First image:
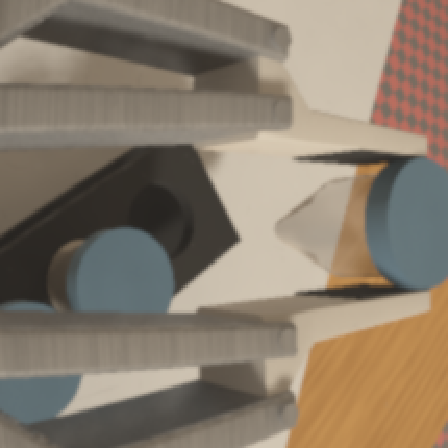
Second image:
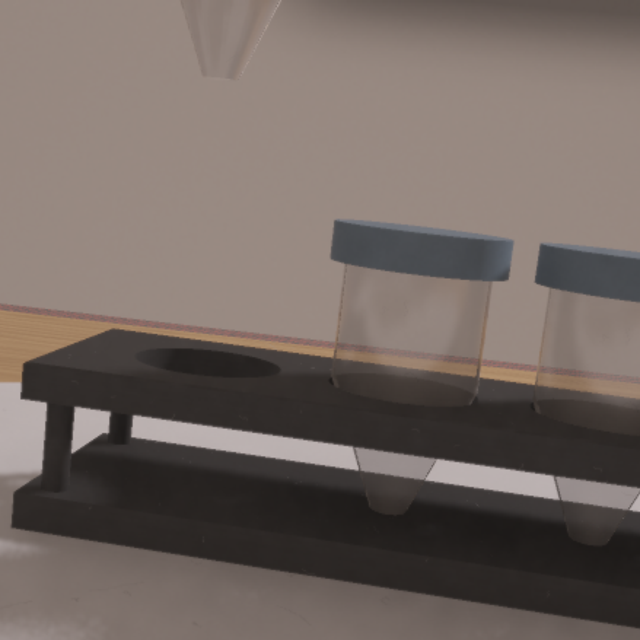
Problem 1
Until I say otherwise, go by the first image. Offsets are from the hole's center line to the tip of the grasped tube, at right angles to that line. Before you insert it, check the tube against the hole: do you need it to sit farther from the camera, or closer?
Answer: Closer
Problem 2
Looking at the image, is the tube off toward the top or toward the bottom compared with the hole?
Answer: It's off toward the bottom of the image.
